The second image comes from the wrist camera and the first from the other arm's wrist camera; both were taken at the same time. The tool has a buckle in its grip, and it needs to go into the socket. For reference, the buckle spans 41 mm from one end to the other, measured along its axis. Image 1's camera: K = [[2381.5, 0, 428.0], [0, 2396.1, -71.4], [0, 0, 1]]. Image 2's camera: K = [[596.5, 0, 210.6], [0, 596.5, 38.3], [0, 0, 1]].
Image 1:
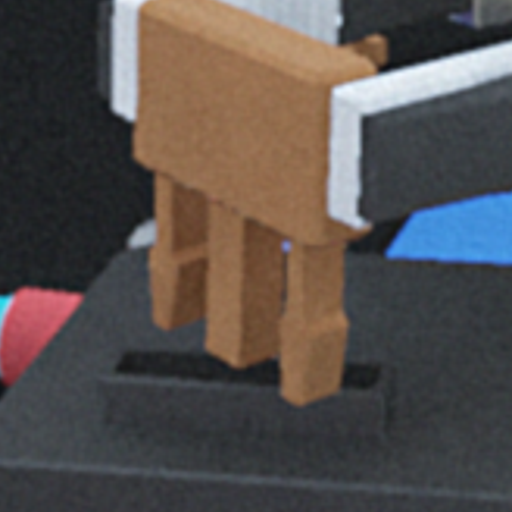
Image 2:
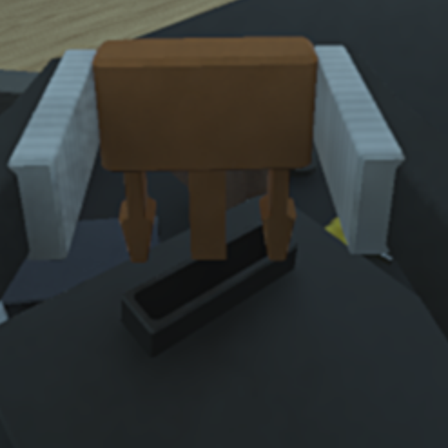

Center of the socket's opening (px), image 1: (248, 369)
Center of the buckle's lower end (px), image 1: (243, 354)
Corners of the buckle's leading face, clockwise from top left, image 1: (151, 321), (193, 308), (340, 390), (298, 405)
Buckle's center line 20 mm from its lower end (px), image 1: (248, 197)
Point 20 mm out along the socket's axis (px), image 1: (245, 211)
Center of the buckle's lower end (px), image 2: (208, 248)
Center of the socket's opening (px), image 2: (215, 267)
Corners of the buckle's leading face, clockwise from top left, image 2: (134, 238), (282, 235), (286, 259), (130, 262)
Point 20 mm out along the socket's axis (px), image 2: (222, 177)
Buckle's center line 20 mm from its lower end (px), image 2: (206, 157)
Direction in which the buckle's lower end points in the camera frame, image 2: [0.01, 0.92, 0.39]
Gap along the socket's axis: 2.8 mm
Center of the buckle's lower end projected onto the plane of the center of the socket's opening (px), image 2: (207, 260)
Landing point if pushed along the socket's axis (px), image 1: (244, 377)
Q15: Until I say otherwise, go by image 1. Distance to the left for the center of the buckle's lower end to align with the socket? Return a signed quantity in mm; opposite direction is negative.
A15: -0.5
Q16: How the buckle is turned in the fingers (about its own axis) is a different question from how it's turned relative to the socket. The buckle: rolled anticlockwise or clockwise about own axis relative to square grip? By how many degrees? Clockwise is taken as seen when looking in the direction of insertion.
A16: 0 degrees
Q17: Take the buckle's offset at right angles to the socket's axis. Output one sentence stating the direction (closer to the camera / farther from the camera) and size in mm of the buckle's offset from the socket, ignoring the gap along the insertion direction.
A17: The buckle is 2.2 mm closer to the camera.
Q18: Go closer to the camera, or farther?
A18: Farther.
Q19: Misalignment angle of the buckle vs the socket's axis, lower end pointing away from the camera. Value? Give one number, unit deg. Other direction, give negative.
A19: +3
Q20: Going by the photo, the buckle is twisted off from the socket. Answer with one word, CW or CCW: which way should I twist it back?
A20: CCW
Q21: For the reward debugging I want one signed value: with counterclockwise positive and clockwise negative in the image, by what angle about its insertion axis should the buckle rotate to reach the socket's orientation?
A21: 38°
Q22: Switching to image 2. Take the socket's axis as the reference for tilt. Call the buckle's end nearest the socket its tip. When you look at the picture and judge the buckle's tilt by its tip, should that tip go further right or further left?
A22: The tip should go further left.
